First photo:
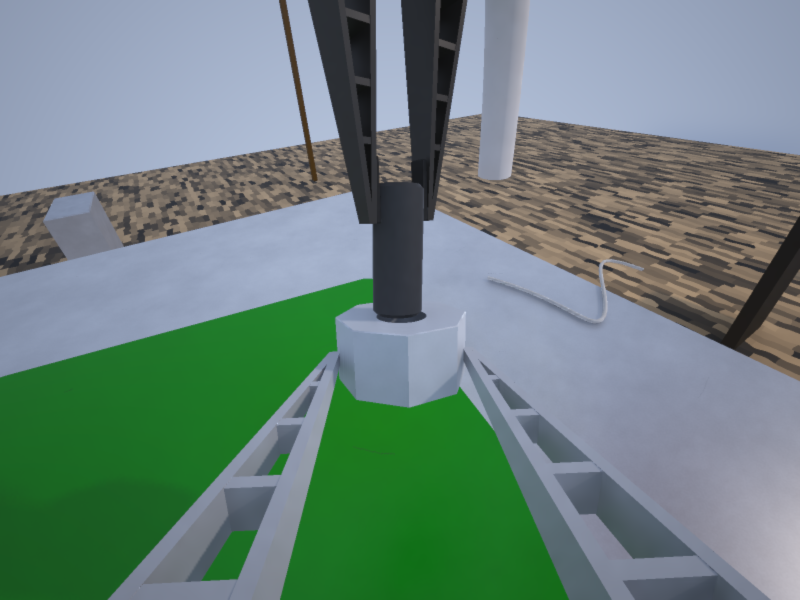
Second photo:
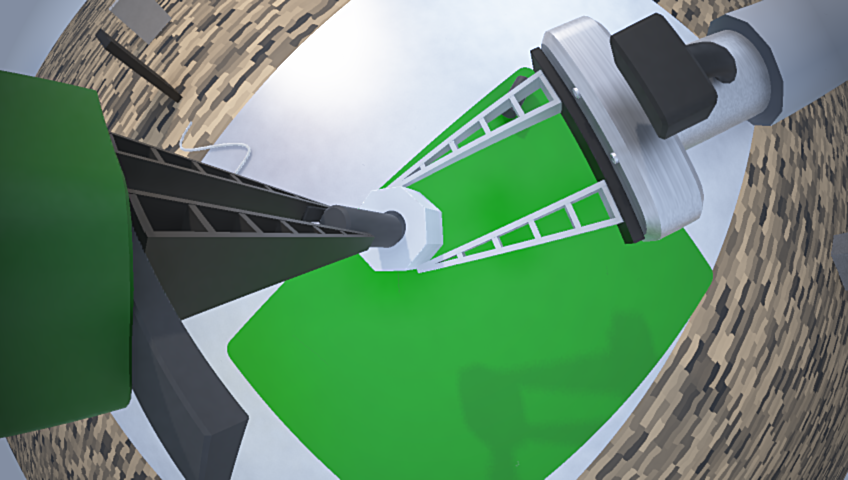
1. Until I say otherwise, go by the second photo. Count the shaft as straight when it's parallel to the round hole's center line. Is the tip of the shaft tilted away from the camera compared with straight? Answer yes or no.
no
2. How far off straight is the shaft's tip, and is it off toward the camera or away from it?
2°, toward the camera
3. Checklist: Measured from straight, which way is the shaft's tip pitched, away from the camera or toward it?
The tip is pitched 2° toward the camera.
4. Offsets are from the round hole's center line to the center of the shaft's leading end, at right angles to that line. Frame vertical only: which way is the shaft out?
Toward the bottom
